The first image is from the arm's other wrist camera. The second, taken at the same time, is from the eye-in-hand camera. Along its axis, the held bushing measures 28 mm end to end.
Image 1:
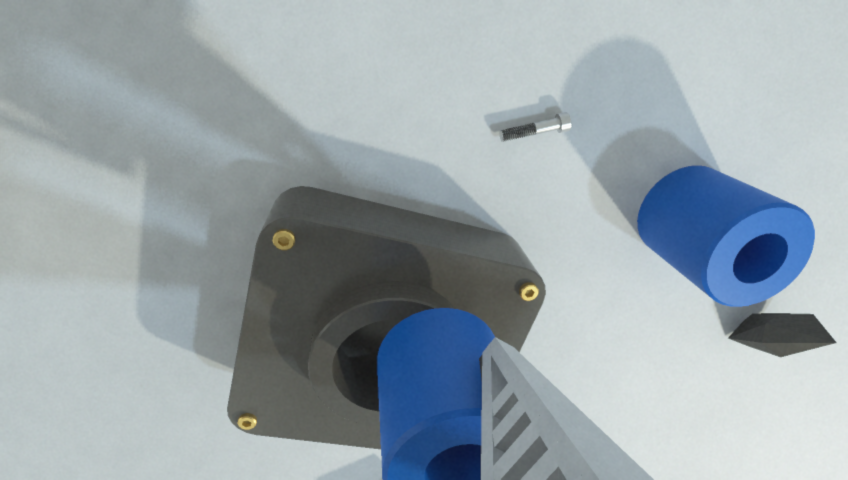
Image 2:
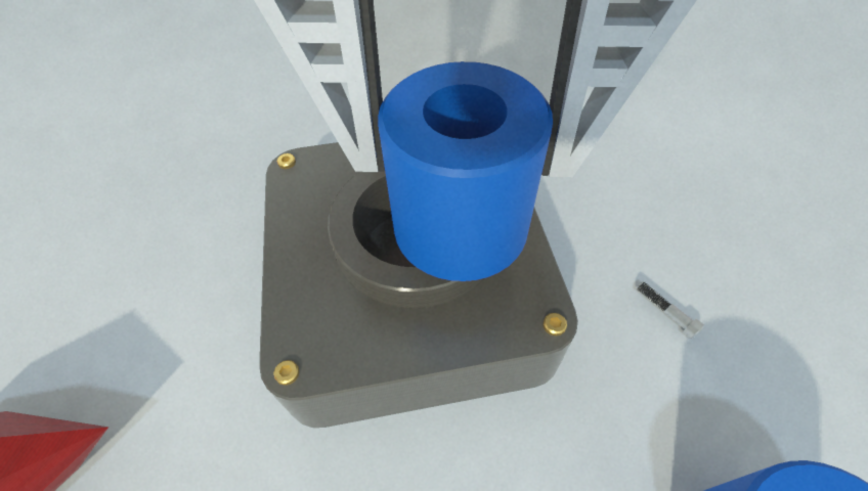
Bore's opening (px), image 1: (391, 368)
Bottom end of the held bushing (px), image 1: (438, 358)
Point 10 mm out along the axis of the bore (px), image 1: (394, 400)
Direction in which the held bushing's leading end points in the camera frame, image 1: [-0.12, -0.43, 0.89]
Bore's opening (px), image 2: (415, 214)
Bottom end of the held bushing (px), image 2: (460, 224)
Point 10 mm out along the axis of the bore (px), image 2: (412, 182)
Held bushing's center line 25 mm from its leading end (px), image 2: (464, 126)
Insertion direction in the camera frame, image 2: [0.02, 0.58, 0.82]
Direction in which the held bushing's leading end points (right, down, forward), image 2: [0.02, 0.58, 0.82]
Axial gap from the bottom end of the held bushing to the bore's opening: 4.5 mm
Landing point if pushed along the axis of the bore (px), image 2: (460, 237)
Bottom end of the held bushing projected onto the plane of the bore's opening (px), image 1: (435, 345)
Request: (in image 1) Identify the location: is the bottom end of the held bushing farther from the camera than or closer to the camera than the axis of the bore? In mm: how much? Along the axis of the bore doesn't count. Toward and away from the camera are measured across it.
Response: Closer, 4.4 mm
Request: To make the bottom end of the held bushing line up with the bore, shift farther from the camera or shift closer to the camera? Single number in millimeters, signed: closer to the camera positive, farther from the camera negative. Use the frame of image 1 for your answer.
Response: -4.4
